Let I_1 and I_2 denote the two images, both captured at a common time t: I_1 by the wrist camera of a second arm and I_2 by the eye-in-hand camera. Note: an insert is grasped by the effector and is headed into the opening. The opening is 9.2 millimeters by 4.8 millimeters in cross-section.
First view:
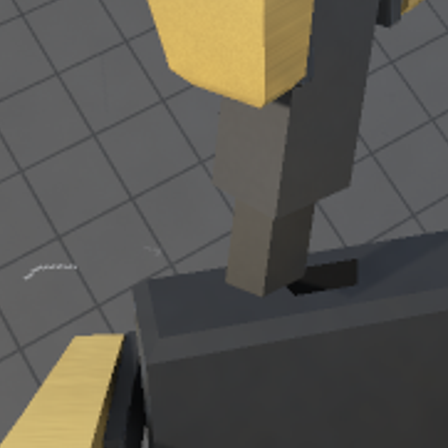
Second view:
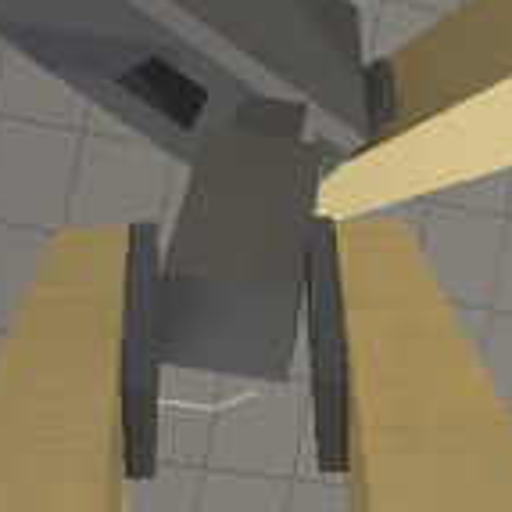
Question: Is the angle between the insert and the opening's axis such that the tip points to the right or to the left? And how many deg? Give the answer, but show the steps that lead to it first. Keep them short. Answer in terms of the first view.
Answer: Tip at (269,278)
10 mm back along its center line: (281,185)
If it were straight, that would be at (263,186)
The difference has a component of 17.8 px to the right
At about 10.9 px/mm, that's 17.8 / 10.9 = 1.6 mm
Its back end leans asin(1.6 / 10) = 9° that way, so its tip points to the left
Answer: 9 degrees left
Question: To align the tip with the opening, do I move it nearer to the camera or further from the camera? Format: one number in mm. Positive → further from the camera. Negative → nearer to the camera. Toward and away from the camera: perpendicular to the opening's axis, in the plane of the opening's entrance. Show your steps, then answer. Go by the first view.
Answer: The first view: tip at (269,278), opening at (321,277)
The second view: tip at (274,116), opening at (166,90)
Let g be the gap along the axis, d the offset away from the first view's camera, and s the offset to the right in the first view
s ≈ -5.1 mm
In the first view it looks 0.1 mm out along the axis: 0.84 g + 0.55 d + 0.01 s = 0.1
In the second view it looks 9.9 mm across the axis (right is positive): -0.71 d - 0.71 s = 9.9
Solving: g = 6.0 mm, d = -8.8 mm
Answer: 8.8
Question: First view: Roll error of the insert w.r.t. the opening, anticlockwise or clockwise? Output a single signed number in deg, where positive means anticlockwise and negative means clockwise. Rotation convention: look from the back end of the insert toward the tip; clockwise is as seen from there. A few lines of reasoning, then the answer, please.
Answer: Across its tip, its midline runs from (254,269) to (283,287)
Matched to the opening, that would run from (265,267) to (273,289)
So it's rolled about 35° anticlockwise
Answer: 35
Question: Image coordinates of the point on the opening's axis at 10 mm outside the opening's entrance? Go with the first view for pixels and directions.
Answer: (317,193)
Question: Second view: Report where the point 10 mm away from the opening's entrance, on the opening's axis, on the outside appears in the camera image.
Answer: (160,157)
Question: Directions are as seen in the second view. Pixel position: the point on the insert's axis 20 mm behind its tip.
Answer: (245,241)
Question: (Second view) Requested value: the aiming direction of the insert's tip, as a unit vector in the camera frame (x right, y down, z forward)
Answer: [0.12, -0.33, 0.94]
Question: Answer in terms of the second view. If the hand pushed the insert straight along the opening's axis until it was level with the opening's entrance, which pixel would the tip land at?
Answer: (275,77)
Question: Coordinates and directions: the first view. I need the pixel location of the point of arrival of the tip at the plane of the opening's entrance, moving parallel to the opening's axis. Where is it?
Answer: (272,332)
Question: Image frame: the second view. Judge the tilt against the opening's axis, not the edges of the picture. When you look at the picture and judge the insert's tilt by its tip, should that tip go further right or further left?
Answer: The tip should go further left.
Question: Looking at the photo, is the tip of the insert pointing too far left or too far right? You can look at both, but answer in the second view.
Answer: It's pointing too far right.
